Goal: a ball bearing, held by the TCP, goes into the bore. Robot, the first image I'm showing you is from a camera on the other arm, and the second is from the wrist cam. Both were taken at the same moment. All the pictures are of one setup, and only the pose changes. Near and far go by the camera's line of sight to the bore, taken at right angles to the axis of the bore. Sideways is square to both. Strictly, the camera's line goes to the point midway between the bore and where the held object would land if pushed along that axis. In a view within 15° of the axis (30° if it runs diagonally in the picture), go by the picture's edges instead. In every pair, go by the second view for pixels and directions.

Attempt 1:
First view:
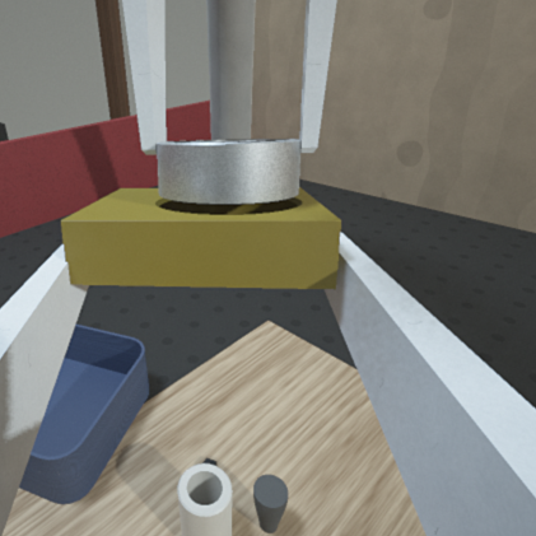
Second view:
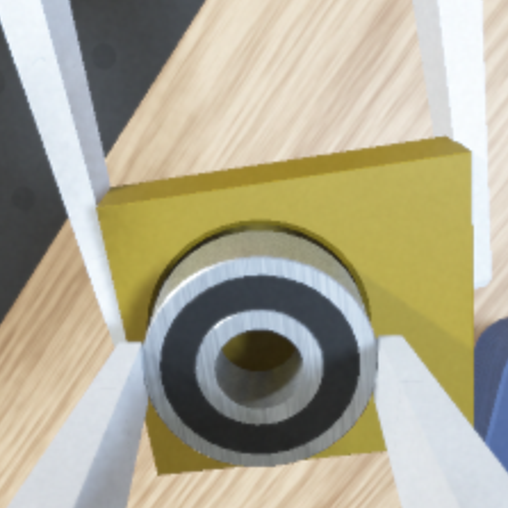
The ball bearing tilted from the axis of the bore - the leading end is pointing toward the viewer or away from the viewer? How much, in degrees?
0°
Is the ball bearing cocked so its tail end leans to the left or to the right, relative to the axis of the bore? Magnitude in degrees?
0°
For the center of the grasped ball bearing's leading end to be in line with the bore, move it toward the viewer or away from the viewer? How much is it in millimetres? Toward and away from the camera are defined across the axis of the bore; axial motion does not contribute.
0.0 mm
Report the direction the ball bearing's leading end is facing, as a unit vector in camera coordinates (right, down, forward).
[0.05, -0.46, 0.89]

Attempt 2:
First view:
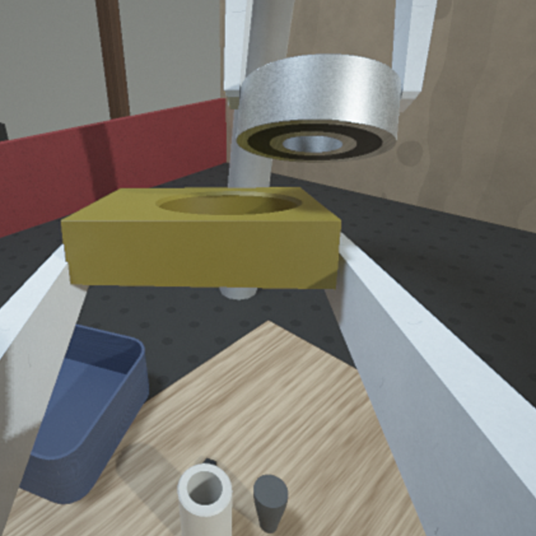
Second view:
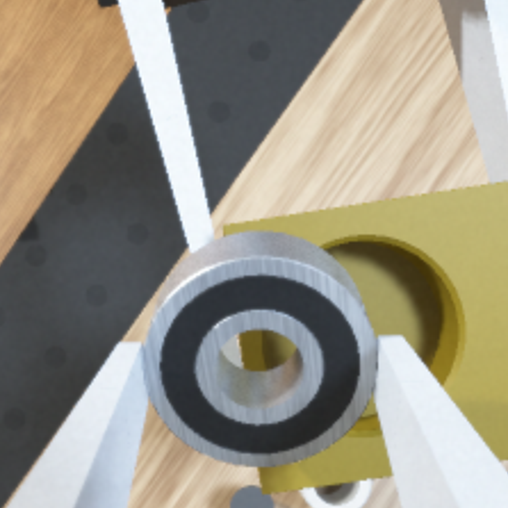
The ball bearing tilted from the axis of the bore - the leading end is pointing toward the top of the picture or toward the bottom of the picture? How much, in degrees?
18° up
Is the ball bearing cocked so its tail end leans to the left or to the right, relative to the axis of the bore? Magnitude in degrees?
2° left
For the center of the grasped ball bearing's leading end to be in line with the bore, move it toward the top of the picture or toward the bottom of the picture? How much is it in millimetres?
2.4 mm down
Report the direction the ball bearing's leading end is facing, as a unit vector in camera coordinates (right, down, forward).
[0.05, -0.46, 0.89]

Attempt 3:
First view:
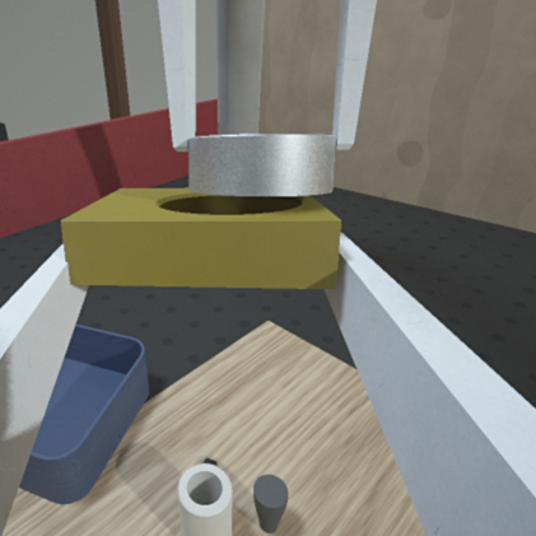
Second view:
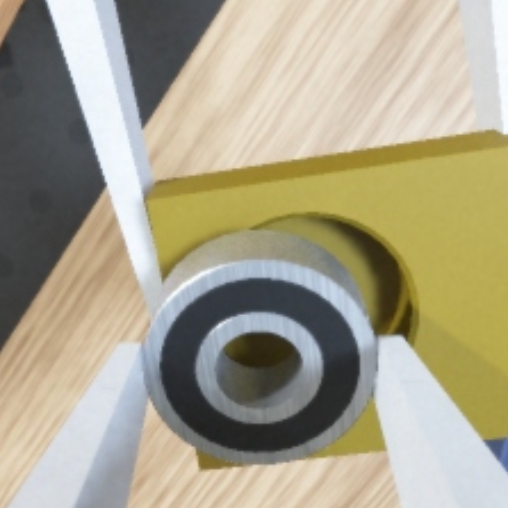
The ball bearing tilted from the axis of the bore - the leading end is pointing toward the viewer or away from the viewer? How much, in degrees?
3° toward
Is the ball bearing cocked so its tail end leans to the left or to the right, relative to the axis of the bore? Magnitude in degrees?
0°
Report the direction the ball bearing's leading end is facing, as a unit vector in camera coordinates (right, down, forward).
[0.05, -0.50, 0.86]

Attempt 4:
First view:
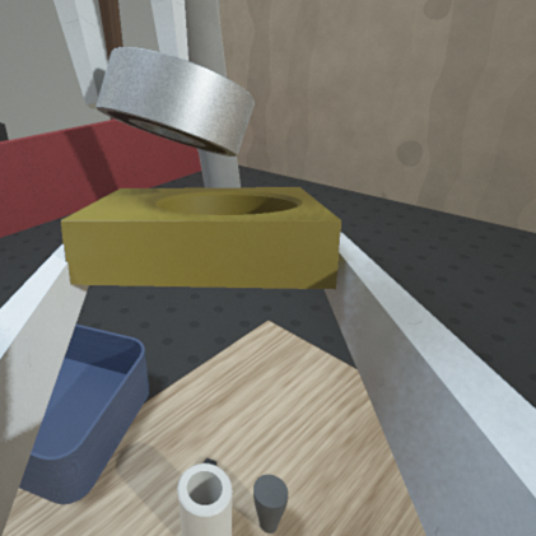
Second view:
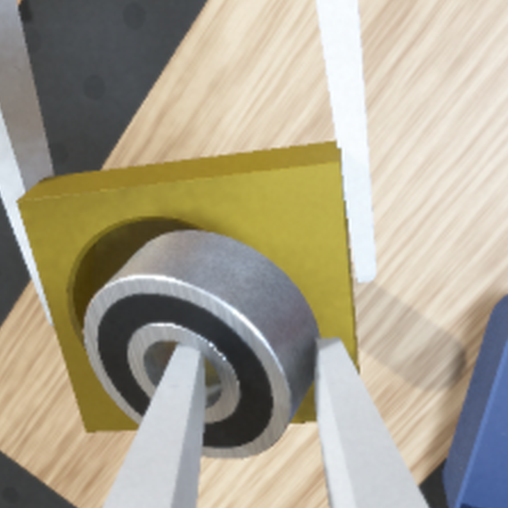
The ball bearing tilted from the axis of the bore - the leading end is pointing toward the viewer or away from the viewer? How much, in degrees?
17° toward
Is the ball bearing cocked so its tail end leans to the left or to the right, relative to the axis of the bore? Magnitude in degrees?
12° left
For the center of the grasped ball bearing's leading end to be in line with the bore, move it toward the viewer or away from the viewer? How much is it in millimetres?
13.3 mm away
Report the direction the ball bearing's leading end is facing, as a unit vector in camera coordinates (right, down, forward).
[0.44, -0.62, 0.65]

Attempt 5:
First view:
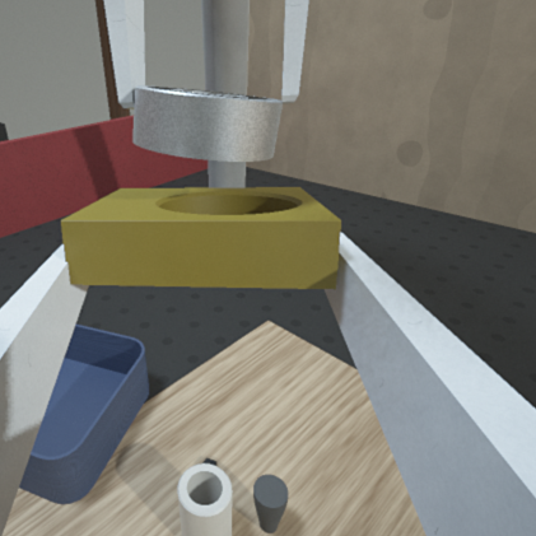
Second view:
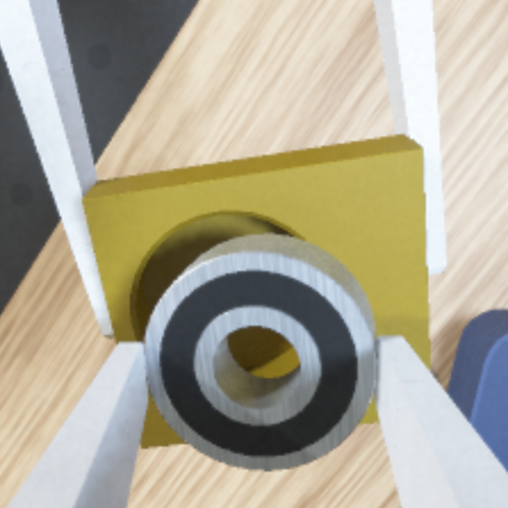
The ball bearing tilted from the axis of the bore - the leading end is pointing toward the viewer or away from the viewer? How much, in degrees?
5° away
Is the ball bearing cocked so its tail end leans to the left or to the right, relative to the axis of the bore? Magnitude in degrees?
8° left
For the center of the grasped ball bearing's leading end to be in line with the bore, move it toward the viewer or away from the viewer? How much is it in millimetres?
0.8 mm away
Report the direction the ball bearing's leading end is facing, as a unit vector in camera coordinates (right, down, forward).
[0.19, -0.38, 0.91]

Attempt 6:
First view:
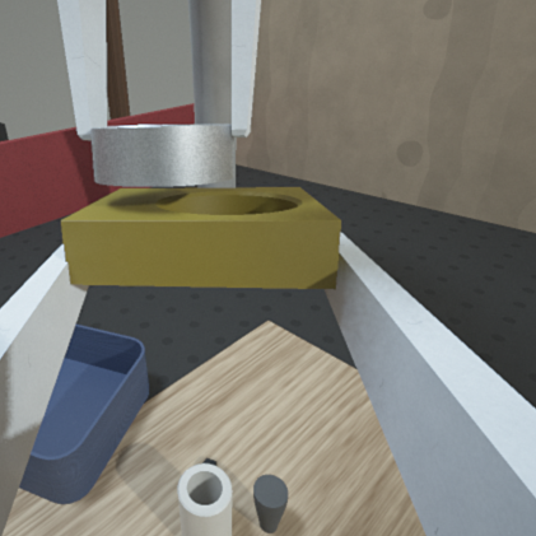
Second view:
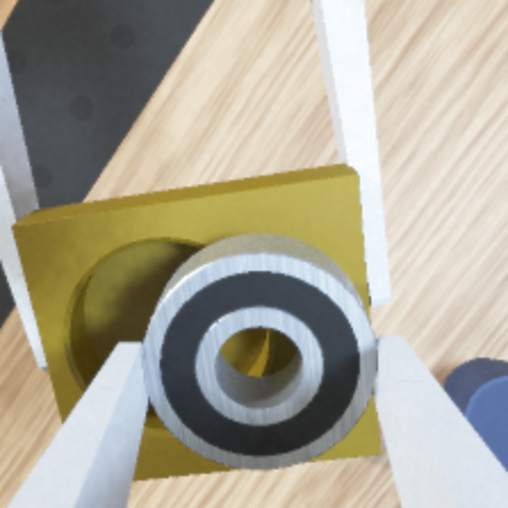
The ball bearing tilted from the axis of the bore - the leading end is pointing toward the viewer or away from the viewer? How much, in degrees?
0°
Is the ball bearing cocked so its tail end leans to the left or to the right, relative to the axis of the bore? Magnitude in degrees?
0°
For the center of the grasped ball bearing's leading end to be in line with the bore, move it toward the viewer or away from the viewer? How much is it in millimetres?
6.6 mm away
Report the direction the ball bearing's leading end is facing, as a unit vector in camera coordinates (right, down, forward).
[0.05, -0.39, 0.92]
